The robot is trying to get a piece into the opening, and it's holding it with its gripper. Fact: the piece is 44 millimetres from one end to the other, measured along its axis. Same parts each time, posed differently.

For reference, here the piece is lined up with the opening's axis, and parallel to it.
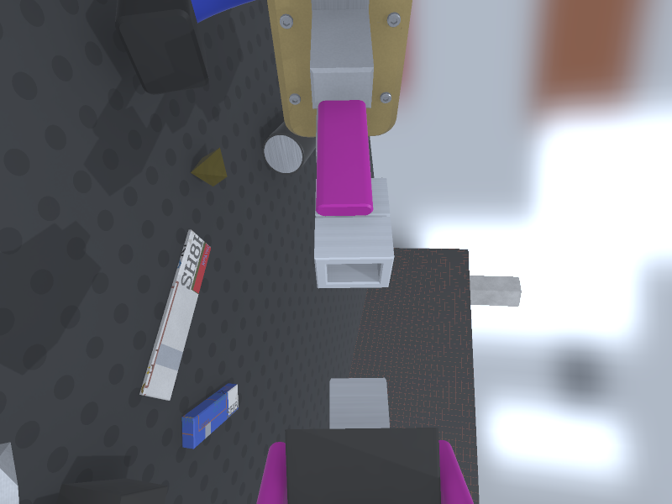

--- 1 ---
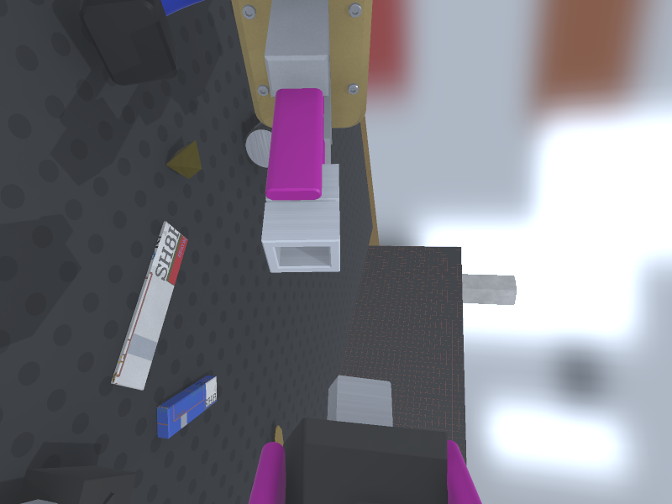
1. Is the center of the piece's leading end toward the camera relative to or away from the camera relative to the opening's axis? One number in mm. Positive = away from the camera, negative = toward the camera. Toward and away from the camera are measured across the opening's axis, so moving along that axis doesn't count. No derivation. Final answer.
1.7
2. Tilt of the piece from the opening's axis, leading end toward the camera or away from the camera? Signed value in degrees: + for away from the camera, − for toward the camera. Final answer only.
3
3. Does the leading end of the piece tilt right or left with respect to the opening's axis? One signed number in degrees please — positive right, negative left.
2
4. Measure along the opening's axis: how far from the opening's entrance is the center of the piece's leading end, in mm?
34.8 mm

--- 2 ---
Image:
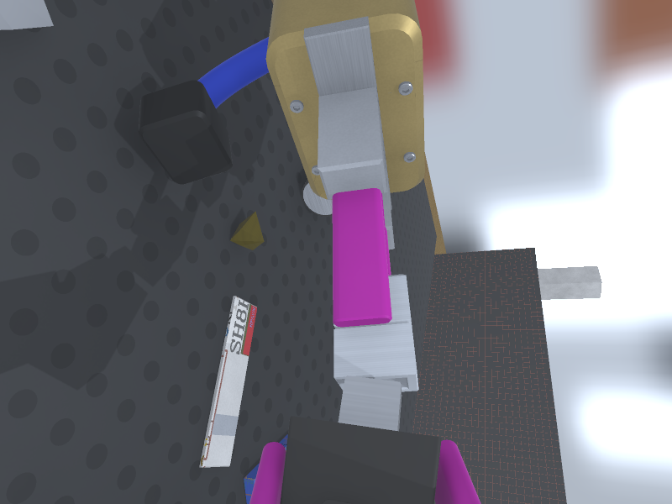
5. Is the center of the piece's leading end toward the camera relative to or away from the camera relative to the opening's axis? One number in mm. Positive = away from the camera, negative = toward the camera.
-12.0
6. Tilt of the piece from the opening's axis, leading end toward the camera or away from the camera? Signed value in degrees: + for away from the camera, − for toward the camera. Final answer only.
2
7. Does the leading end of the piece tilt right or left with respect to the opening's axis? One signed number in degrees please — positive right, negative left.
10
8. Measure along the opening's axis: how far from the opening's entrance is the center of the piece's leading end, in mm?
2.9 mm

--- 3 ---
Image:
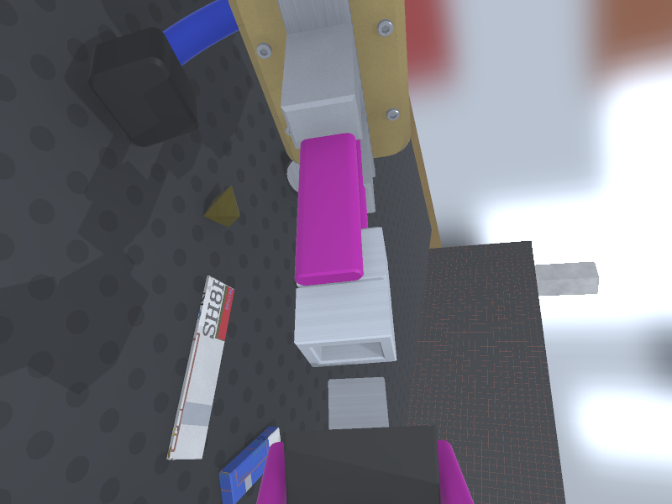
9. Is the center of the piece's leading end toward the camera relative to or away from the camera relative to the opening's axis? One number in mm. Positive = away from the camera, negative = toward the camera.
8.9
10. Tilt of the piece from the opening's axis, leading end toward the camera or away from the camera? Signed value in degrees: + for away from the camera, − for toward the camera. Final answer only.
0
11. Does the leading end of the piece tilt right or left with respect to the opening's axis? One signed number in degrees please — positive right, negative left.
-1
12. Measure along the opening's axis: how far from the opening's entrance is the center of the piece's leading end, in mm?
4.3 mm

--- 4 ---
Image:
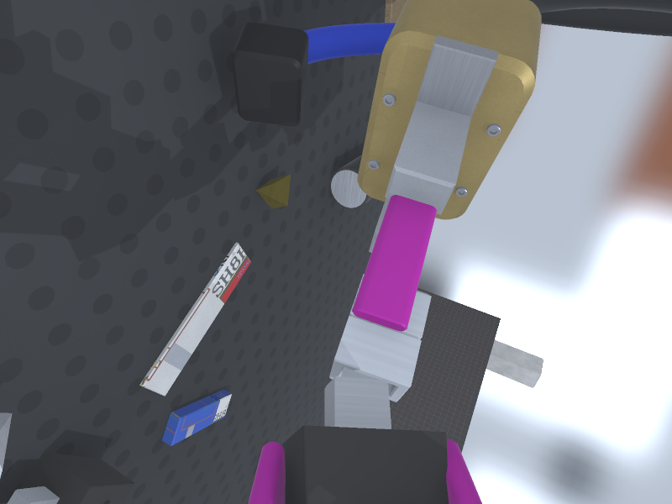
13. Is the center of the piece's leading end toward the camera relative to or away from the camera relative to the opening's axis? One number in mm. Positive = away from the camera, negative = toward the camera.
-15.5
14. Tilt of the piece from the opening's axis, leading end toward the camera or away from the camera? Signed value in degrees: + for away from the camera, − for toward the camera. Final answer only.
-1
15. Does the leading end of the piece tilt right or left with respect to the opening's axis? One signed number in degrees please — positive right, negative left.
-19
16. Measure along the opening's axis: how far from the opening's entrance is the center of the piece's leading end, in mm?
5.9 mm

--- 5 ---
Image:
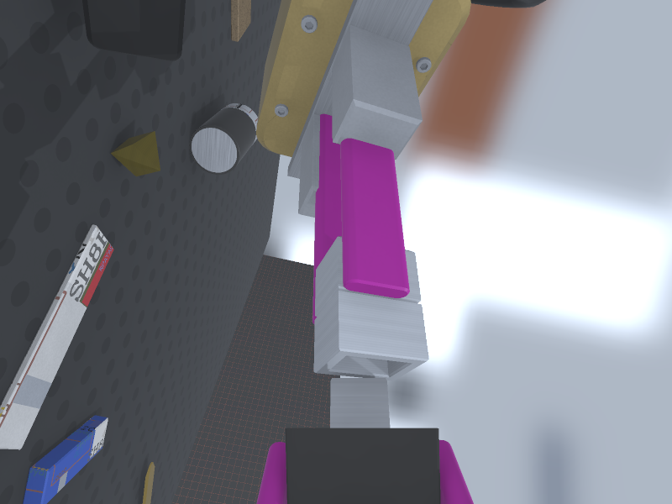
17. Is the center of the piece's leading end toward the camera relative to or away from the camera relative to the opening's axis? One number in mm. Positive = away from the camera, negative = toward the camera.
7.9
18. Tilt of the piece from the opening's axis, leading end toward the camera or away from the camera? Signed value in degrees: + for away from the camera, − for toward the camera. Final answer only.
0
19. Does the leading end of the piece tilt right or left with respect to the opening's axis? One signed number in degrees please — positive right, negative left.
1
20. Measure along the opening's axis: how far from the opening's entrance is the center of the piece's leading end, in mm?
1.3 mm

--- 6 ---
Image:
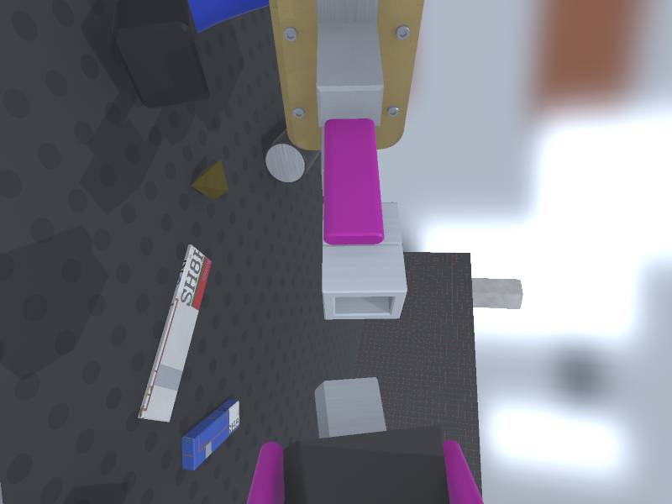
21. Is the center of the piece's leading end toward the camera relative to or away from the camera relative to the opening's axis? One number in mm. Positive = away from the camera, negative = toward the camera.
-0.3
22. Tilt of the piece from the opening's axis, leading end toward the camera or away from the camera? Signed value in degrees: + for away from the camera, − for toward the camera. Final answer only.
-4
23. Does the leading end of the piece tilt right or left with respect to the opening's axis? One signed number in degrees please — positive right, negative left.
-7
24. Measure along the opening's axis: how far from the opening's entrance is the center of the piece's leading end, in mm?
19.9 mm

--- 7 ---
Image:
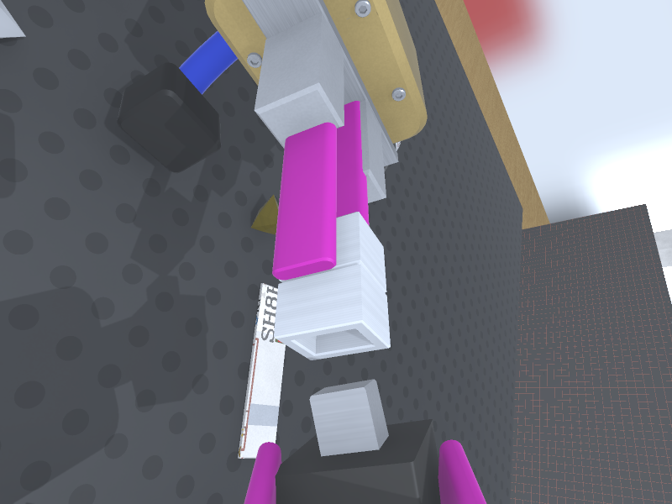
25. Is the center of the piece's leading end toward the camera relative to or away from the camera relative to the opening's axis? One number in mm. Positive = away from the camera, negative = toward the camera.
4.7
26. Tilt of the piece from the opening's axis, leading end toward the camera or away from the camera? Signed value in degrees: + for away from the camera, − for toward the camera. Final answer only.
-24
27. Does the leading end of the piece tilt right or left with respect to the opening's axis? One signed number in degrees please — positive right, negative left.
-12
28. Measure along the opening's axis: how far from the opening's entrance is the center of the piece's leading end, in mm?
8.4 mm
